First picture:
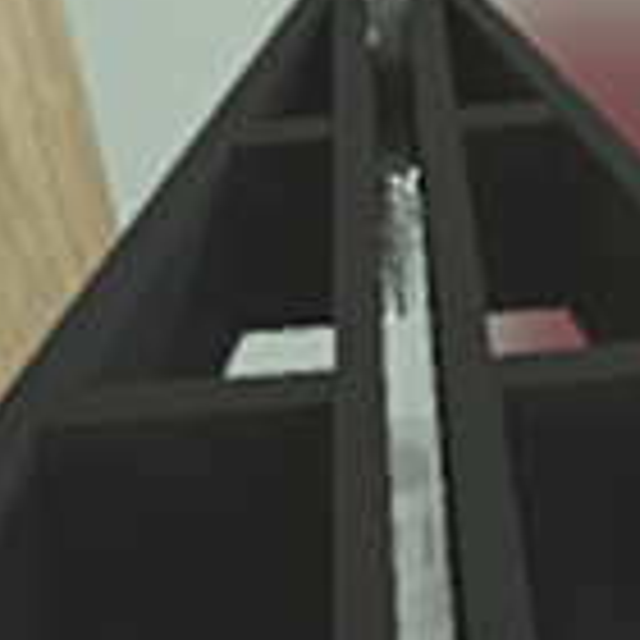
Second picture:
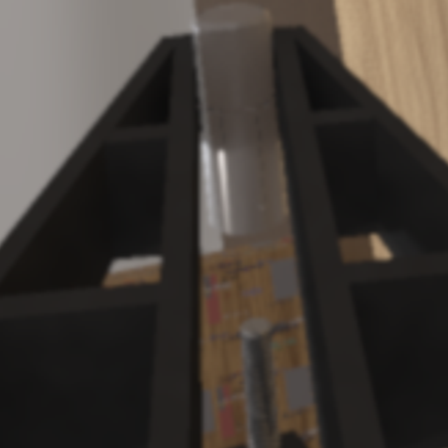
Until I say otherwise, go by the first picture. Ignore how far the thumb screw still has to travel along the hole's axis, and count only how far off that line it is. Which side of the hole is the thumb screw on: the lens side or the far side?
the far side
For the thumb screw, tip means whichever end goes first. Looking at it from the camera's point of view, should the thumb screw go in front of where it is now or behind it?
front
